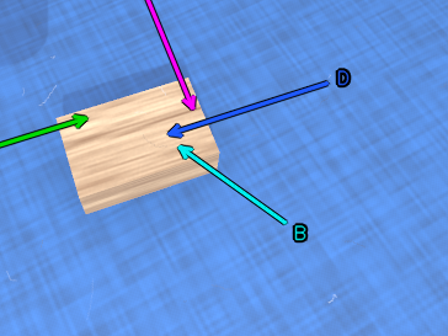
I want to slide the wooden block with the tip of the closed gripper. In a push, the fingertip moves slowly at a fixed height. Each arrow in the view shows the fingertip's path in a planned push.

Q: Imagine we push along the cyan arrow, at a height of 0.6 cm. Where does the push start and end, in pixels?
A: From (285, 222) to (180, 147)

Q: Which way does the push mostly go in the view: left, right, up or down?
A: left

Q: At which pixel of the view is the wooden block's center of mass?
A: (137, 144)

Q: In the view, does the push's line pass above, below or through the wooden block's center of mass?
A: Above it

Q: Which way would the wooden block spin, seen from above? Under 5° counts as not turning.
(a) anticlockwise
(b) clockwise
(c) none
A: a
